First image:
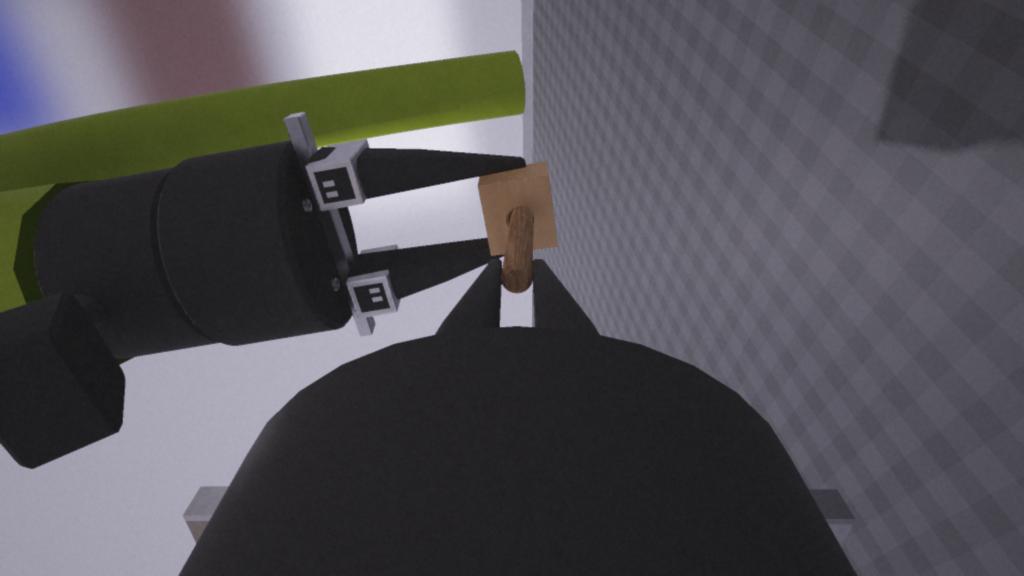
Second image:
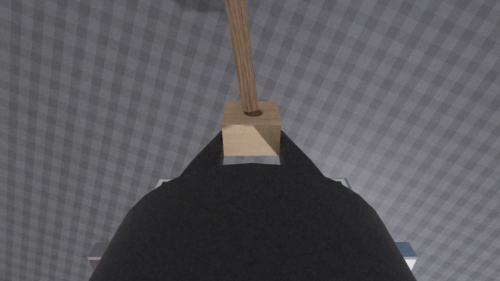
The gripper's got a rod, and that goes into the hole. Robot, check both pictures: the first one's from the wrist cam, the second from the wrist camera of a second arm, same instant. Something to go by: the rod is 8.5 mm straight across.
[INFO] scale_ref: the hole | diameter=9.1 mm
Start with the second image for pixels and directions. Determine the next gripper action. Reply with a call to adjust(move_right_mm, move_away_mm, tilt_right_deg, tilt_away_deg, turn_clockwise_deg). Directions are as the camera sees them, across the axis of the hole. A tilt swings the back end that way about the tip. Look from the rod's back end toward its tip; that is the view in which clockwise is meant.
adjust(1.5, -1.0, 7, 1, 0)

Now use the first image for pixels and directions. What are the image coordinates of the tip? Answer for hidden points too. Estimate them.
(522, 216)

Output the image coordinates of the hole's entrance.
(520, 220)

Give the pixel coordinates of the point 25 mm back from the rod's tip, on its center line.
(520, 235)

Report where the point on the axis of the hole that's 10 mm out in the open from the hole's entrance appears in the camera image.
(520, 230)

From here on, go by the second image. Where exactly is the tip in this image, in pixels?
(250, 110)

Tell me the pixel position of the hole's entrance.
(253, 111)

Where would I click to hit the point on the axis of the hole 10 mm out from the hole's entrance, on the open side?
(253, 94)

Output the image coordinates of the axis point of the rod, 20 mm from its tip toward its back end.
(245, 73)

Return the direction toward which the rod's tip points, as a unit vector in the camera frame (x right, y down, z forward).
[0.12, 0.83, 0.55]

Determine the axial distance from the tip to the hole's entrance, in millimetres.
1

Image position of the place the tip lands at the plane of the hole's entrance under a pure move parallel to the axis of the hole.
(250, 111)

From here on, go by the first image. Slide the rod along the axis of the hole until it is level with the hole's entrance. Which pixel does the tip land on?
(522, 215)
